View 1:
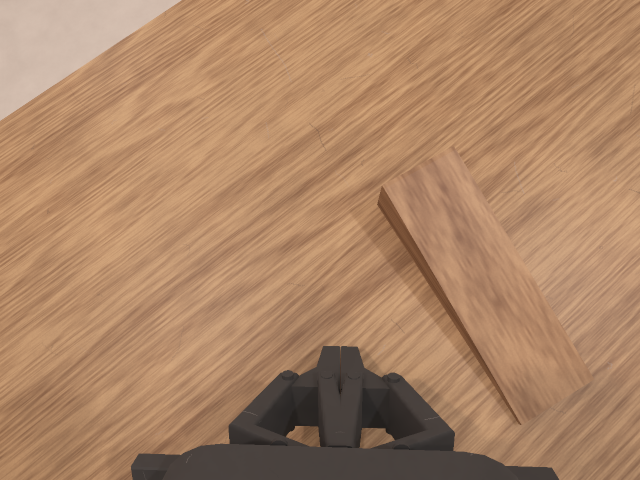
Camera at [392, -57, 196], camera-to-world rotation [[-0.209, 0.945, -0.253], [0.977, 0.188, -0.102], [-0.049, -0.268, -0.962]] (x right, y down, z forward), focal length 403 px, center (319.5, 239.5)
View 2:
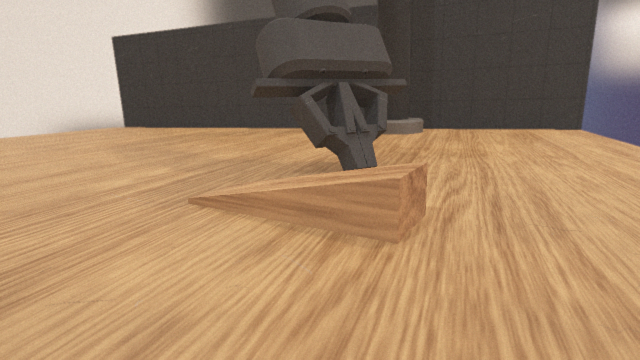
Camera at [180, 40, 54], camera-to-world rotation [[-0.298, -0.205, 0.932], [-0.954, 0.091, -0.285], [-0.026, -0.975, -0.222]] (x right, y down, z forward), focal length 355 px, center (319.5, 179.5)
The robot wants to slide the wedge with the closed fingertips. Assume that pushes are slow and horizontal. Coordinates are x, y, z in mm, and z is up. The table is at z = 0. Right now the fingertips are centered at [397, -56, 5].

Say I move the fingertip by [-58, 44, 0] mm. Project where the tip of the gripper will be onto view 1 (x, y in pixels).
[453, 260]

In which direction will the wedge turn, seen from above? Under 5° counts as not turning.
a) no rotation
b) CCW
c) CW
a

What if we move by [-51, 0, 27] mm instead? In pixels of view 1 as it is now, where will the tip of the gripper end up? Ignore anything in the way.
[364, 240]

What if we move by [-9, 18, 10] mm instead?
[386, 351]
